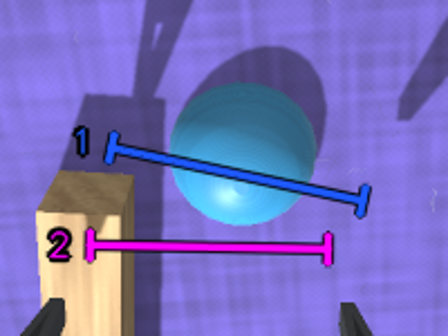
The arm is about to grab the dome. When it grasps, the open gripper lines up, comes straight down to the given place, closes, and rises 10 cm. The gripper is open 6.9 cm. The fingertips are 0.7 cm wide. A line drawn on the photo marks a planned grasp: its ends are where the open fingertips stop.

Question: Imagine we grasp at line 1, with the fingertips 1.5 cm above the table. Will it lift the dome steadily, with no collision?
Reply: No
